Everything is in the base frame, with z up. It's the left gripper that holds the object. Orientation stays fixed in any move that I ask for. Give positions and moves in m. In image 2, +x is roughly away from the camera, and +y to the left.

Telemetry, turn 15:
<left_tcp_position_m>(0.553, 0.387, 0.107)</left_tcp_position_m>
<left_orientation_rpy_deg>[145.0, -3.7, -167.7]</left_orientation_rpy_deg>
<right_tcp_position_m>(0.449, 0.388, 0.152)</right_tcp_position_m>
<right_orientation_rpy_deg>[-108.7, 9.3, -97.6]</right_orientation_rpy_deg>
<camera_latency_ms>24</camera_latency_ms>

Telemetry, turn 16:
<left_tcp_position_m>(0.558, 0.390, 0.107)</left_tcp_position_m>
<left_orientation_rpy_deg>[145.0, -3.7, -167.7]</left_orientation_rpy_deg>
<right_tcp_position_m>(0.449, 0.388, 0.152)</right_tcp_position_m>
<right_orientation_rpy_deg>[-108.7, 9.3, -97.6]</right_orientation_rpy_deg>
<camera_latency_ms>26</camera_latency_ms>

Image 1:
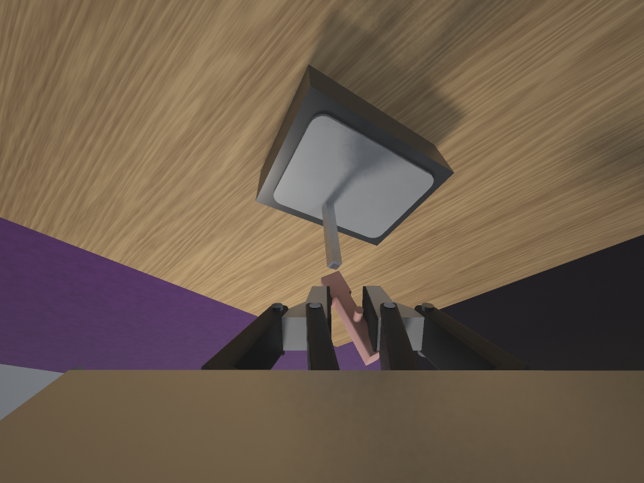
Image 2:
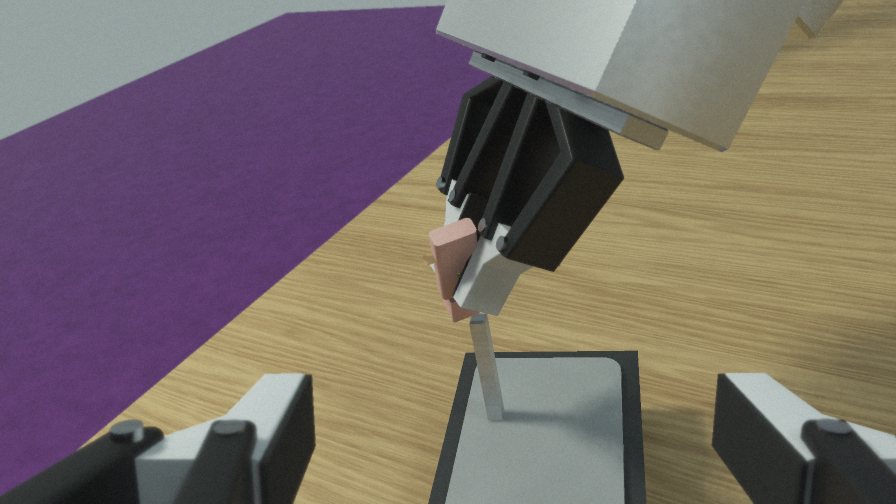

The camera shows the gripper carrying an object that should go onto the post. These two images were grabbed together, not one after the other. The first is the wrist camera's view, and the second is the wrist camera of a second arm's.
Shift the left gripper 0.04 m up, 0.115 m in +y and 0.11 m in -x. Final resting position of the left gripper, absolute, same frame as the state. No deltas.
(0.448, 0.505, 0.147)
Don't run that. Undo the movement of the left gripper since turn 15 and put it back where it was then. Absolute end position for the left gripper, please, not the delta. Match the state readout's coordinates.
(0.553, 0.387, 0.107)
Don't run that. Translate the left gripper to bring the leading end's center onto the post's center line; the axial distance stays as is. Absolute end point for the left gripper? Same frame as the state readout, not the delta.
(0.556, 0.385, 0.107)
